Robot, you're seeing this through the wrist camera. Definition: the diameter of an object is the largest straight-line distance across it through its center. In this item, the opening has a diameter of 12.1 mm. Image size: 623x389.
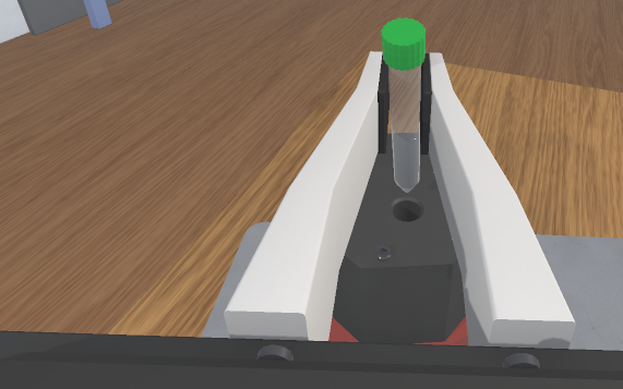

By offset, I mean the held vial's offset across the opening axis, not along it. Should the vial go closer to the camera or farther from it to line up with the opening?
Closer

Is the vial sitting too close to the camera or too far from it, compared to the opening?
Too far

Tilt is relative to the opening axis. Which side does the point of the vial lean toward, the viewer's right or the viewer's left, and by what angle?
The viewer's right, 1.7°

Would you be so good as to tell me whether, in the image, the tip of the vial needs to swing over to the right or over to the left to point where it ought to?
It needs to swing 1.7° over to the left.

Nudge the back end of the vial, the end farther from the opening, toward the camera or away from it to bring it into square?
Away from it
